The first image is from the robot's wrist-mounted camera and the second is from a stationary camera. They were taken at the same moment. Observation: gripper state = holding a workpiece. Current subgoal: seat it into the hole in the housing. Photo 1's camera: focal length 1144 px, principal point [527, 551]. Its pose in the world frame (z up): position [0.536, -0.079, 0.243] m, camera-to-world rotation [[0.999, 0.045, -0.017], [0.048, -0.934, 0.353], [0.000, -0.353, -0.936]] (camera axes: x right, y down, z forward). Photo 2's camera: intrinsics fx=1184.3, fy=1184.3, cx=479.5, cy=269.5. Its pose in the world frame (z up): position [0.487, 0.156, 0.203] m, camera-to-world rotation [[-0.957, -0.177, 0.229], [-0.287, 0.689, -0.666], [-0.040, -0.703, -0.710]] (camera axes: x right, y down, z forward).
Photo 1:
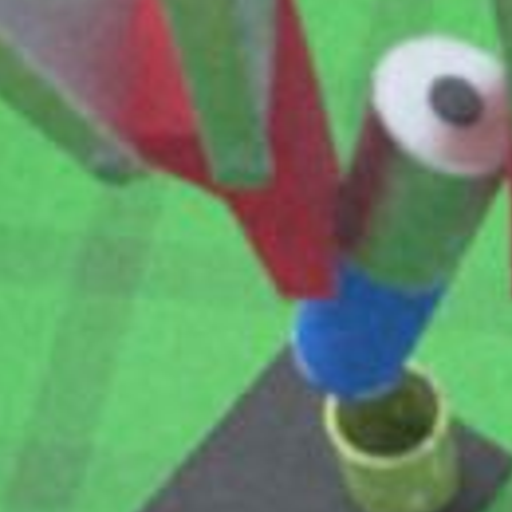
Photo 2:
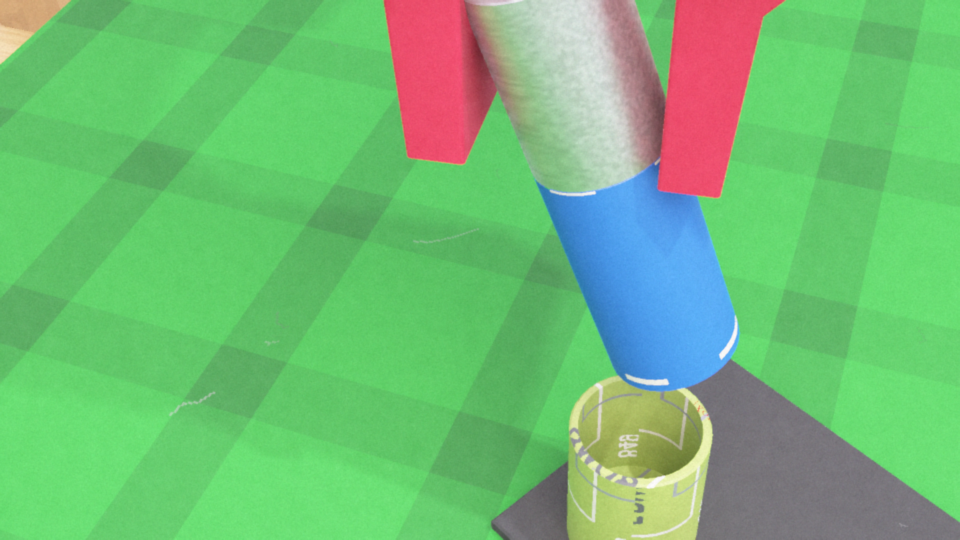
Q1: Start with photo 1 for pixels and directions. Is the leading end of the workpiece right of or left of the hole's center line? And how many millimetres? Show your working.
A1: Bottom at [349, 349], hole at [386, 410]
Gap along the axis ≈ 23.3 mm
Pushed straight in, it lands at [366, 409]
Its miss has a component of 19.7 px left
Scale that way ≈ 4.94 px/mm
Offset = 19.7 / 4.94 = 4.0 mm
So: Left, 4.0 mm

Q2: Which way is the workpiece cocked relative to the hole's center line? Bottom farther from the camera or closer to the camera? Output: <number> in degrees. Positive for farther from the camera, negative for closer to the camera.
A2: 8

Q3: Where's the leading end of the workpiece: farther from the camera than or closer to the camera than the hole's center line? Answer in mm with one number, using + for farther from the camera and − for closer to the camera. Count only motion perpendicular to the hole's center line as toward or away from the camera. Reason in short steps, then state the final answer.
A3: Photo 1: bottom at [349, 349], hole at [386, 410]
Photo 2: bottom at [674, 344], hole at [640, 426]
Let g be the gap along the axis, d the offset away from photo 1's camera, and s the offset to the right in photo 1
s ≈ -4.0 mm
In photo 1 it looks 12.4 mm out along the axis: 0.48 g + 0.88 d + 0.02 s = 12.4
In photo 2 it looks 13.6 mm out along the axis: 0.61 g - 0.78 d - 0.16 s = 13.6
Solving: g = 23.2 mm, d = 1.5 mm
So: 1.5

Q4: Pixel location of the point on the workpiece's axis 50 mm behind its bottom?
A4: [416, 192]

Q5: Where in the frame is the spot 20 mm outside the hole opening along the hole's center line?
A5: [374, 360]

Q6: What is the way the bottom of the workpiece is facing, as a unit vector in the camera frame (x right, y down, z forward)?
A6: [-0.33, 0.30, 0.89]

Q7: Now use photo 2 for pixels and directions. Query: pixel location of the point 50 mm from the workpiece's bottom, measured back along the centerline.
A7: [580, 87]

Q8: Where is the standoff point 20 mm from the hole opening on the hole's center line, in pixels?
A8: [647, 352]

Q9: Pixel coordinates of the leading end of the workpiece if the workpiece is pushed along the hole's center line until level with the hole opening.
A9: [664, 432]

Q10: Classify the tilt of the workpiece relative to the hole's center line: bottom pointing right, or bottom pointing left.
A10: Right

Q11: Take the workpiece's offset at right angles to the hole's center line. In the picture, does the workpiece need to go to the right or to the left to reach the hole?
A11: It needs to go to the left.

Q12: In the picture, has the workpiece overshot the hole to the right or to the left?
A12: It has overshot to the right.

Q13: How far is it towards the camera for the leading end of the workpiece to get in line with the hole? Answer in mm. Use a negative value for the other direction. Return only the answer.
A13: -0.6

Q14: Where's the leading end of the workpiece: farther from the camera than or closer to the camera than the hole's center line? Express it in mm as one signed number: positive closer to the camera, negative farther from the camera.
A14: 0.6
